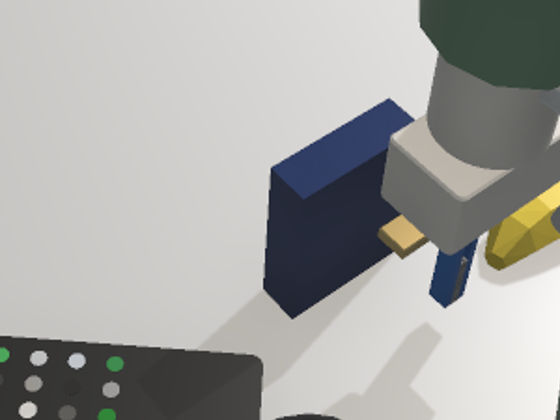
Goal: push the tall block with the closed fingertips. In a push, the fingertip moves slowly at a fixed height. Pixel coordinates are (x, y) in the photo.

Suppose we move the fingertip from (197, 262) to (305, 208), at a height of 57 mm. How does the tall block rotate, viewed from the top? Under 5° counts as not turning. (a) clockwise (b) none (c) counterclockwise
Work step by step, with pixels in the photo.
In the photo, it goes mostly right.
The center of mass is at (339, 211). Projected to the push's height, it's at (342, 190).
The push's line passes through the center of mass.
Pushing right, through the center of mass, slides it with almost no turn.
Answer: b
